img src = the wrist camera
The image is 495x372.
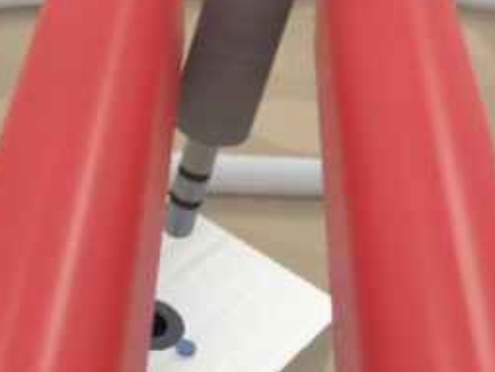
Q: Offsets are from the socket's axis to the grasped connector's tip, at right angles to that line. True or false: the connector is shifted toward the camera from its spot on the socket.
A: False
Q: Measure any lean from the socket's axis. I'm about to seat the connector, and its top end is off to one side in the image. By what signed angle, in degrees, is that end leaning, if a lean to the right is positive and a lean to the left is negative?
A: 2°
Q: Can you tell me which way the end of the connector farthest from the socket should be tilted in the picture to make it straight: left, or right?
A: Left
